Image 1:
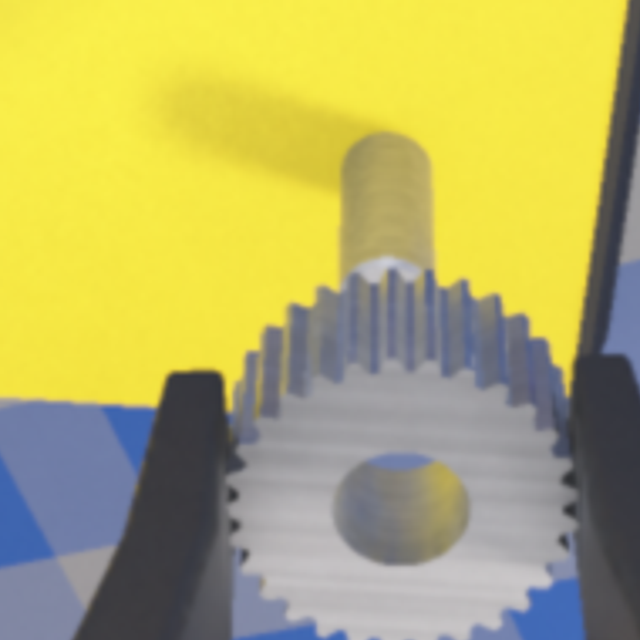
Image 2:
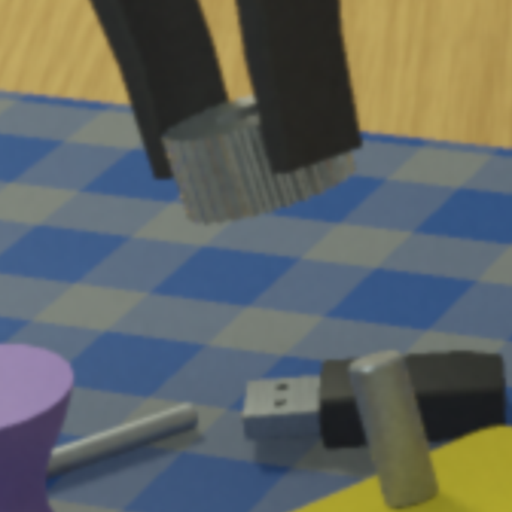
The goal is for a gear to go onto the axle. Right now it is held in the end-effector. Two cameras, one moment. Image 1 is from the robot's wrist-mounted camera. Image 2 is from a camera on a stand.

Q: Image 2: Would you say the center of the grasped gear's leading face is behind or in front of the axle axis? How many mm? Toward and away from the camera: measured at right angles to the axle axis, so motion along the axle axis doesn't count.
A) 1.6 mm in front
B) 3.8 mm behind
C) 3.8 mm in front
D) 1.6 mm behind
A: C
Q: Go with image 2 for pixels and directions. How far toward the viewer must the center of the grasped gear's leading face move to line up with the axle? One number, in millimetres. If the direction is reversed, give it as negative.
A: -3.8
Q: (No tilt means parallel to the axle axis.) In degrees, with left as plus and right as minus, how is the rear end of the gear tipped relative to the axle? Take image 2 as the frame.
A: +2°
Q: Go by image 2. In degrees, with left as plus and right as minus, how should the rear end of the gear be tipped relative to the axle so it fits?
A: -2°
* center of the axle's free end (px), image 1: (387, 303)
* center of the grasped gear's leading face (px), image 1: (400, 415)
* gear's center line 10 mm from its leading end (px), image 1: (401, 497)
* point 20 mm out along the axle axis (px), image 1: (387, 455)
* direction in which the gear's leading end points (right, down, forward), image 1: [0.00, -0.56, 0.83]
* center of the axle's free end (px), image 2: (374, 359)
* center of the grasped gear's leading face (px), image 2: (272, 193)
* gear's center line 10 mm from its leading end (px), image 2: (249, 122)
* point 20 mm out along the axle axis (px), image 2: (337, 219)
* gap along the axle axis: 26.5 mm
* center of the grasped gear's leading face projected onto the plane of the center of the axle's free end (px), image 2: (323, 379)
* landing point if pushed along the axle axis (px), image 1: (398, 213)
